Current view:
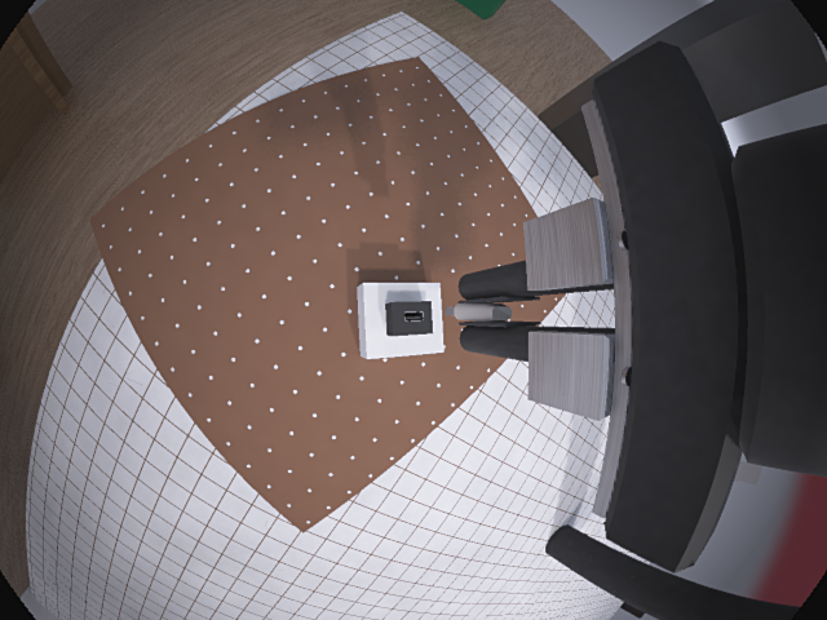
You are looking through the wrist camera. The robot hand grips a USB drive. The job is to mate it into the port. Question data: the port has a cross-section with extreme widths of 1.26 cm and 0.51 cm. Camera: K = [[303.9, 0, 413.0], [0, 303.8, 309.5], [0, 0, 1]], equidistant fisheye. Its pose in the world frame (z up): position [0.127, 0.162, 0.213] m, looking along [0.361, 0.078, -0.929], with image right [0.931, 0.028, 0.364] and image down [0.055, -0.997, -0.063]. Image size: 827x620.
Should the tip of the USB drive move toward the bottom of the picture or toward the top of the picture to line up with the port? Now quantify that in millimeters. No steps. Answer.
0.5 mm down
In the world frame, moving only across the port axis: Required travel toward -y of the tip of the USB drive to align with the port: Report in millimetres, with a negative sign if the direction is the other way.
2.2
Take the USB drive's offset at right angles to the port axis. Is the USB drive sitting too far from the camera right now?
Yes
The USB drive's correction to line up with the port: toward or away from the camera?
Toward
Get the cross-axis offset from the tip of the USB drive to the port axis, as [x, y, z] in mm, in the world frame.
[-10.6, -2.2, 0.0]
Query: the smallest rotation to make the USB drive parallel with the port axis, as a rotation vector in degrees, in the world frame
[-5, -1, 0]
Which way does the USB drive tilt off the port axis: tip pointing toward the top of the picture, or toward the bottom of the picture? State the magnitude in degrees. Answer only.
5° up
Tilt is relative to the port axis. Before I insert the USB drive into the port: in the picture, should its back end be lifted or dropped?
Lifted
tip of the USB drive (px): [454, 310]
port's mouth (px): [414, 316]
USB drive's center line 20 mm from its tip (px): [475, 311]
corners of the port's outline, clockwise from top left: [404, 312], [423, 311], [423, 320], [404, 320]
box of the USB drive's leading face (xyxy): [444, 306, 464, 315]
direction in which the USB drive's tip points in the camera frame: [-0.37, -0.03, 0.93]
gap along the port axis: 32.9 mm
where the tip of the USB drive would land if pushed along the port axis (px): [429, 313]
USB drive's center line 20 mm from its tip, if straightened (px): [474, 308]
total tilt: 5°
